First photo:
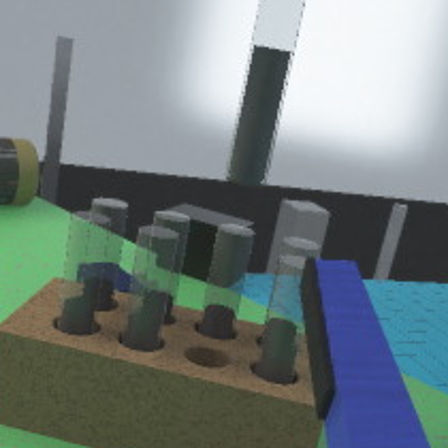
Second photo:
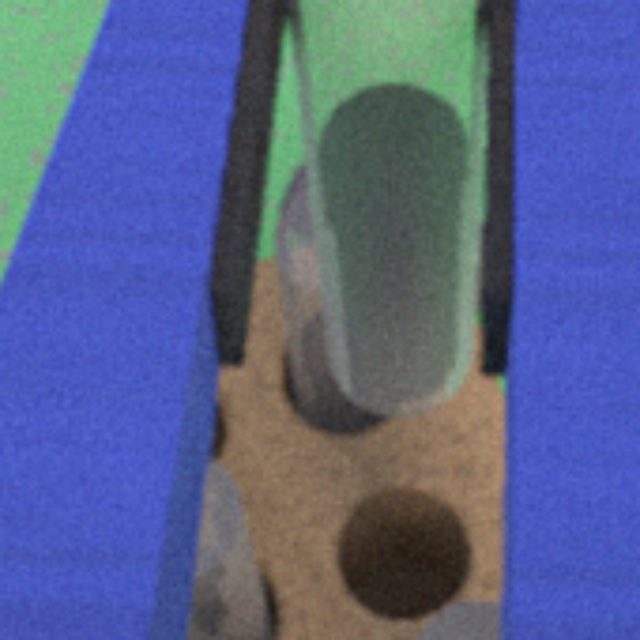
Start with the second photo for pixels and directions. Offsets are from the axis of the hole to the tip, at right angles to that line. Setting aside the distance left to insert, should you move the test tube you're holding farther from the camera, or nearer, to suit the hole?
Nearer

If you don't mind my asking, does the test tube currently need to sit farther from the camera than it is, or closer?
closer

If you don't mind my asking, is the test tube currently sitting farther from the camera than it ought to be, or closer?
farther
